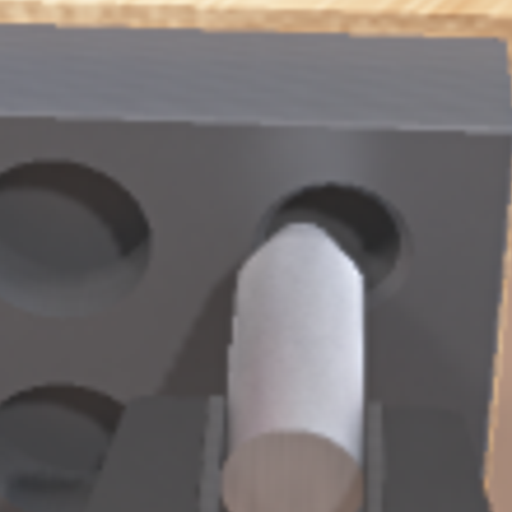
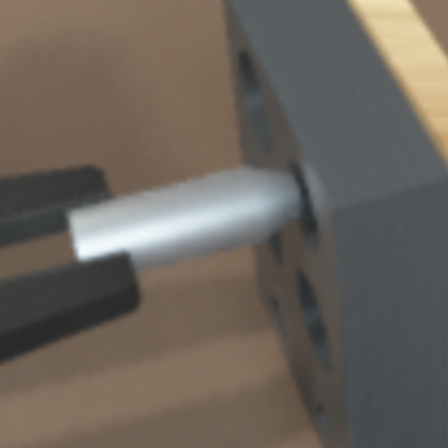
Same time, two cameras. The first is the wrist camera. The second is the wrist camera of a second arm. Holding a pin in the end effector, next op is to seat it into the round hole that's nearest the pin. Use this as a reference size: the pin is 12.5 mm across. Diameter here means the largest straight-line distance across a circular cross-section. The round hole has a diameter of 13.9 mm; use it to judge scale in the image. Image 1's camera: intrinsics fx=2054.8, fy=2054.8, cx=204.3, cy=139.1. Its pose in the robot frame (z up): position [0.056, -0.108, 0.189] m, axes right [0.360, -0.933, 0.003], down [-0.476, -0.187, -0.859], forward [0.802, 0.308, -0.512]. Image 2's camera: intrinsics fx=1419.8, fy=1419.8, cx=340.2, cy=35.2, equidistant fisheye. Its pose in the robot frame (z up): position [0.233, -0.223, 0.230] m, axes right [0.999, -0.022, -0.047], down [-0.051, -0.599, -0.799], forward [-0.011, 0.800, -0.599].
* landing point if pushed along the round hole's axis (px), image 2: [297, 192]
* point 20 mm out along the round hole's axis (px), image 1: [330, 370]
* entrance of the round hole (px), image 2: [303, 205]
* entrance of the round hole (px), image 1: [332, 250]
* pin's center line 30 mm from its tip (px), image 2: [117, 239]
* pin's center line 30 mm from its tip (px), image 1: [293, 436]
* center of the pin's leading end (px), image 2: [296, 192]
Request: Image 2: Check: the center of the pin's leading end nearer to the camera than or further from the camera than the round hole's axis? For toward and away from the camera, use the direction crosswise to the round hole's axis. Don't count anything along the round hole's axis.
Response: further
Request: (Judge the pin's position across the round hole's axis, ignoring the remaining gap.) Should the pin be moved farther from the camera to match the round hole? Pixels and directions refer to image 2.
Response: No
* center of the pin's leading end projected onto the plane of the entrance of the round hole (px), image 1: [301, 248]
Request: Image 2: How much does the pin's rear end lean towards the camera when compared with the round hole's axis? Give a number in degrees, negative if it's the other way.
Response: 0
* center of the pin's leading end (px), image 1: [300, 249]
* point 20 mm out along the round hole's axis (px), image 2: [183, 237]
